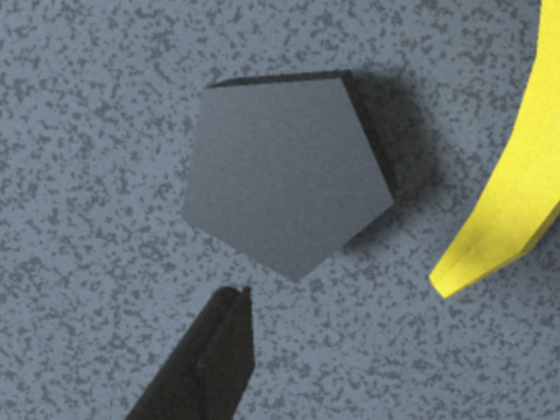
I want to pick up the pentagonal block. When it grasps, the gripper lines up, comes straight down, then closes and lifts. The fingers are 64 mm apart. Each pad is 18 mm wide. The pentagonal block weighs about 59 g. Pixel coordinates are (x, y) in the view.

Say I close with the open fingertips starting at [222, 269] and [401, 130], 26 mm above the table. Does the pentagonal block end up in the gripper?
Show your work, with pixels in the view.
Way in: clear.
The fingers overlap it by 4 mm from their tips.
Width at the pads: 50 mm
Once gripped, the pads press on it about 20° from head-on.
Weight: about 59 g
Center of mass: [291, 165], 10 mm horizontally from the middle of where it's gripped
The pads can hold that.
Answer: Yes.
